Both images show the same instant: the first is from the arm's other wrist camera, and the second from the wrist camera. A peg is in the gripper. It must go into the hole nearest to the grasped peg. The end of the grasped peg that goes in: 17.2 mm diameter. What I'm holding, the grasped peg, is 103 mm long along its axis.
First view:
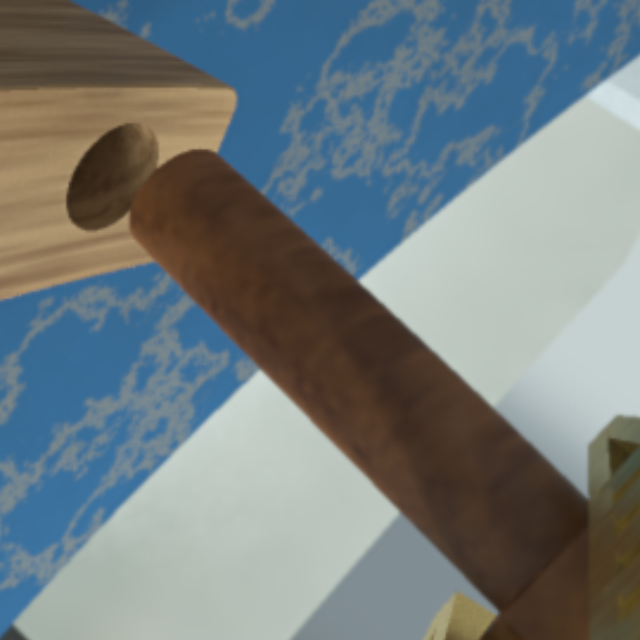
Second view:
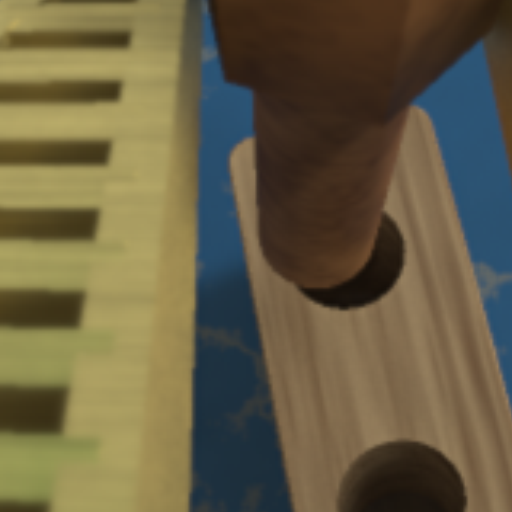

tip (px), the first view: (178, 198)
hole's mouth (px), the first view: (113, 177)
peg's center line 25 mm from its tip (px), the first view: (284, 301)
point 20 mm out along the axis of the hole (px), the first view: (200, 236)
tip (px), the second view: (316, 232)
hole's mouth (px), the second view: (345, 253)
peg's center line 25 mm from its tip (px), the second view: (322, 175)
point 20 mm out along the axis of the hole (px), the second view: (337, 202)
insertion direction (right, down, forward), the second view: [0.13, 0.59, 0.80]
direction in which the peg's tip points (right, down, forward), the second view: [0.02, 0.51, 0.86]
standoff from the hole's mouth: 15 mm
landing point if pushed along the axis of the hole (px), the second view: (323, 268)
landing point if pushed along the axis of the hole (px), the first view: (113, 156)

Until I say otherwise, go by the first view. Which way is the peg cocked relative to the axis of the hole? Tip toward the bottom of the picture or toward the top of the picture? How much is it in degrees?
up, 8°

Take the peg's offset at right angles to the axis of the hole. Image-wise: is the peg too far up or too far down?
Too far up

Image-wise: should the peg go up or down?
Down

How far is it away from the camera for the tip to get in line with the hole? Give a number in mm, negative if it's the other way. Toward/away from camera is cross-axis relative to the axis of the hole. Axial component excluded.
+3

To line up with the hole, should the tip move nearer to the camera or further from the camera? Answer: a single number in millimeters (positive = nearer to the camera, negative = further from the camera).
-3

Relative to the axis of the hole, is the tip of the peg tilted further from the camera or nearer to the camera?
further

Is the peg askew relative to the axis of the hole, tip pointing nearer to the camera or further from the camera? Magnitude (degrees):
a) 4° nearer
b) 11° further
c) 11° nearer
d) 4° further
d
